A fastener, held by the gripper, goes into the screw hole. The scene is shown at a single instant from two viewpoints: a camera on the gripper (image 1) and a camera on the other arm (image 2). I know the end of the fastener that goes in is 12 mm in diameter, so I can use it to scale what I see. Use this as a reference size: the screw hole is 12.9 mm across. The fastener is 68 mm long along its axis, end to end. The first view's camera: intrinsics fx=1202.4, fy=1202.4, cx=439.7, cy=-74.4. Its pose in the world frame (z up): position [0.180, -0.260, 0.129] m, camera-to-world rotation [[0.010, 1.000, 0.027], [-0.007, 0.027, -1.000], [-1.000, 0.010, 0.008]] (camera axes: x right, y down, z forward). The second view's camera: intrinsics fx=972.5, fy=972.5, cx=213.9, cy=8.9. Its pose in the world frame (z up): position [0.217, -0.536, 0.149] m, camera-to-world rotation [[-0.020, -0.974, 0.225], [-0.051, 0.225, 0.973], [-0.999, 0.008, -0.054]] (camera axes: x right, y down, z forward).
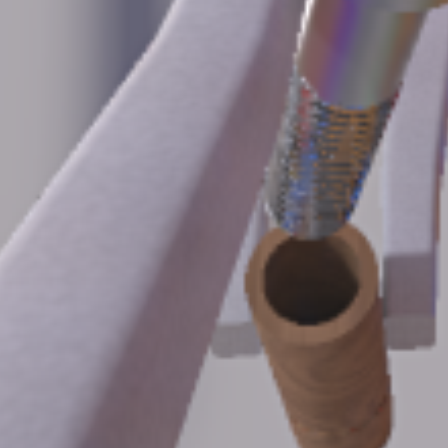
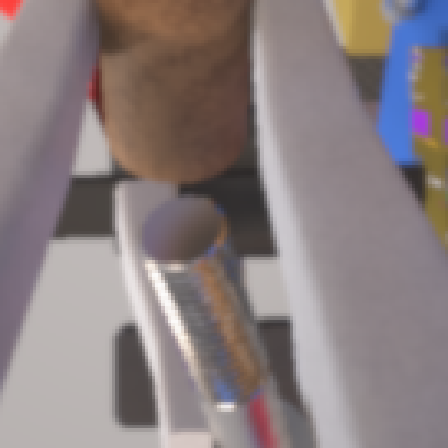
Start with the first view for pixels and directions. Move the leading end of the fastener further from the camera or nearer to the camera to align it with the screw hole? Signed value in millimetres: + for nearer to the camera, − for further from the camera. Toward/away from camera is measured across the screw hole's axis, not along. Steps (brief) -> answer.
The first view: leading end at (309, 196), screw hole at (311, 276)
The second view: leading end at (180, 229), screw hole at (176, 131)
Let g be the gap along the axis, d the offset away from the first view's camera, and s the offset to the right in the first view
s ≈ 1.8 mm
In the first view it looks 9.5 mm out along the axis: 0.38 g + 0.93 d - 0.01 s = 9.5
In the second view it looks 12.5 mm out along the axis: 0.71 g + 0.68 d + 0.17 s = 12.5
Solving: g = 12.1 mm, d = 5.3 mm
So: 5.3
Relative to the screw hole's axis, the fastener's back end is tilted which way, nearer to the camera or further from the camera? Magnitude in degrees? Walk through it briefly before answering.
Leading end at (309, 196)
30 mm back along its center line: (345, 76)
If it were straight, that would be at (284, 72)
The difference has a component of 13.6 px nearer to the camera
At about 8.17 px/mm, that's 13.6 / 8.17 = 1.7 mm
Its back end leans asin(1.7 / 30) = 3° that way, so its leading end points further from the camera
So: 3° nearer
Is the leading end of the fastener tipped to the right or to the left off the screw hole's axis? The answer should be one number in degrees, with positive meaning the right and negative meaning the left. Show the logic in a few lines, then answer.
Leading end at (309, 196)
30 mm back along its center line: (345, 76)
If it were straight, that would be at (284, 72)
The difference has a component of 58.9 px to the right
At about 9.57 px/mm, that's 58.9 / 9.57 = 6.2 mm
Its back end leans asin(6.2 / 30) = 12° that way, so its leading end points to the left
So: -12
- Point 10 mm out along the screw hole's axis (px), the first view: (305, 245)
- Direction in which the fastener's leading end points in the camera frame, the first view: [-0.21, 0.60, 0.77]
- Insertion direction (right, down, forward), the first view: [0.00, 0.61, 0.79]
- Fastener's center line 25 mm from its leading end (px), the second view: (219, 339)
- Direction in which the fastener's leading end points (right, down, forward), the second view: [-0.20, -0.77, -0.61]
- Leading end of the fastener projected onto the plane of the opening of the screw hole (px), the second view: (180, 163)
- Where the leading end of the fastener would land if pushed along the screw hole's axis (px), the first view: (317, 236)
